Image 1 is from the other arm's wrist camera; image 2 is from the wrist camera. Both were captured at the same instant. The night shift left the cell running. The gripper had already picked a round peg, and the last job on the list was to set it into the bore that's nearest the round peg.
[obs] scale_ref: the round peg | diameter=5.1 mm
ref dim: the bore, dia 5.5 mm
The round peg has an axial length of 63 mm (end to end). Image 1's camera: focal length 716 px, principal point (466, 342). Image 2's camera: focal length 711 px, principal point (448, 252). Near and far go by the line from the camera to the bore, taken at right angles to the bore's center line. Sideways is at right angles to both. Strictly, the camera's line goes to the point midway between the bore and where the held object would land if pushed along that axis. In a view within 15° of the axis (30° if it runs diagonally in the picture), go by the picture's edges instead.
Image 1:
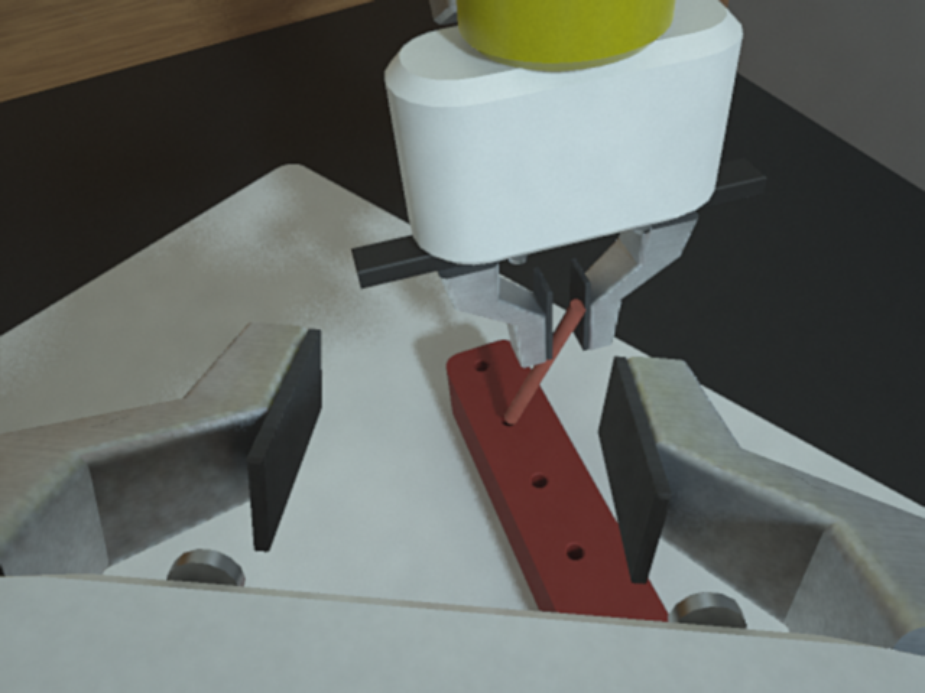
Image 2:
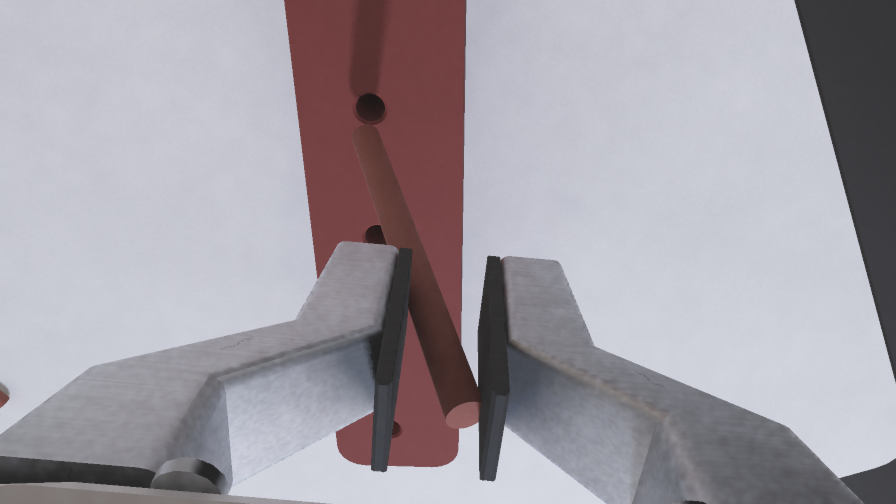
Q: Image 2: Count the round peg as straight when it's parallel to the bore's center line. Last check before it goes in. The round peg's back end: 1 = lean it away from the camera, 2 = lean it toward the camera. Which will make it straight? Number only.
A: 2

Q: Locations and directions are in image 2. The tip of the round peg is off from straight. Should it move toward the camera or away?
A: away

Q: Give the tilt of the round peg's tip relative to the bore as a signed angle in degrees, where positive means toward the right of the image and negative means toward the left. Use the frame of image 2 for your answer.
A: -20°

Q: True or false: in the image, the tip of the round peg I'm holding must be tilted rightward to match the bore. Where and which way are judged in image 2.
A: True

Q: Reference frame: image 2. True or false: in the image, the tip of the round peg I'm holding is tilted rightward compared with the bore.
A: False

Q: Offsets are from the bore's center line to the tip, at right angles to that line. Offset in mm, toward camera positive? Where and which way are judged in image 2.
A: -3 mm
